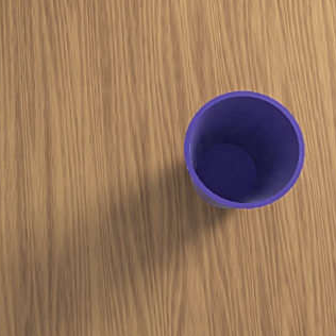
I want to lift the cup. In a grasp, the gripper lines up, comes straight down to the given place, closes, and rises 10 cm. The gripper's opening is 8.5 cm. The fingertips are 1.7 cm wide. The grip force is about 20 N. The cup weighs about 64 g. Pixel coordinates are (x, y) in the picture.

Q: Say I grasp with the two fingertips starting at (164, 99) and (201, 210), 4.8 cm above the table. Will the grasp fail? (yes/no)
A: yes
